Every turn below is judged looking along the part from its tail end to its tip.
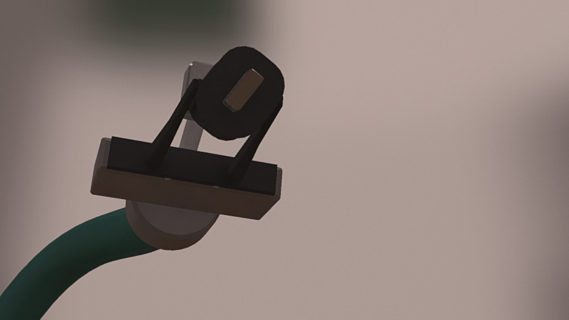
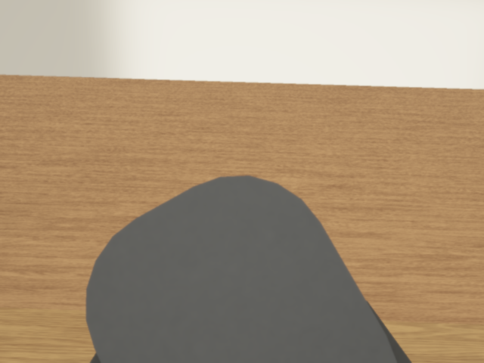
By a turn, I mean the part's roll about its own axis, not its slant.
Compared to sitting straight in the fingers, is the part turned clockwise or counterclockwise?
counterclockwise
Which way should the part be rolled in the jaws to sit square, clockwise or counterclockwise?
clockwise
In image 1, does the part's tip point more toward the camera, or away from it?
toward
